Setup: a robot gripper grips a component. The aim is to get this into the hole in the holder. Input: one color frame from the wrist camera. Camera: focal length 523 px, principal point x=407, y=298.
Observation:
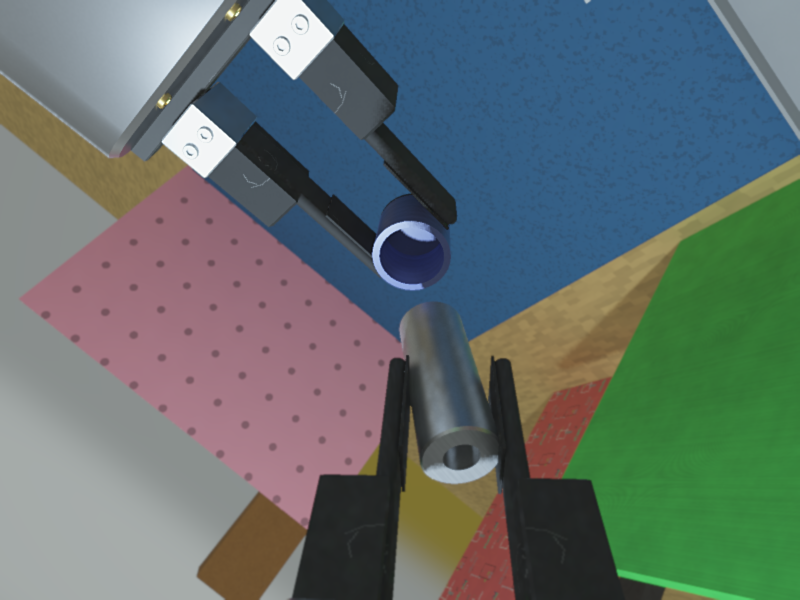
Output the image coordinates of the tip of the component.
x=430, y=327
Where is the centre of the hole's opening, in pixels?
x=411, y=257
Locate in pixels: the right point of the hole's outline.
x=444, y=258
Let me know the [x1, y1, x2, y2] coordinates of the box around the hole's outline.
[379, 227, 444, 284]
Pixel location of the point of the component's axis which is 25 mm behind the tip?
x=442, y=378
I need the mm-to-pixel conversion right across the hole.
2.8
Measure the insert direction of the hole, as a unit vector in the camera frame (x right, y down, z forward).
[0.05, -0.56, 0.83]
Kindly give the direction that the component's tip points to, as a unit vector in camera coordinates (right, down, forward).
[-0.10, -0.55, 0.83]
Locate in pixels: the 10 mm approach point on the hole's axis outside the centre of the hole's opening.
x=410, y=271
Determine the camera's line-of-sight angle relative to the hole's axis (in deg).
29
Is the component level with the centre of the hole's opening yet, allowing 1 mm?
no
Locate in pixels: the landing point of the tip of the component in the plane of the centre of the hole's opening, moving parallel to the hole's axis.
x=431, y=291
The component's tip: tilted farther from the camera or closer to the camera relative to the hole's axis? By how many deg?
1 degree farther
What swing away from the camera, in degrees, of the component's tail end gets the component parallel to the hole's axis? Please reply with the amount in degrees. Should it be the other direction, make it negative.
1
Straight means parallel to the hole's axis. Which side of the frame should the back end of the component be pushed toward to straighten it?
Left
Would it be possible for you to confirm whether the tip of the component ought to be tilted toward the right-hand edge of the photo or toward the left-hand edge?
It ought to be tilted toward the right-hand edge.
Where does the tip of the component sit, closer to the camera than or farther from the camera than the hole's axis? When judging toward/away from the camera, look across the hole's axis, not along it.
farther
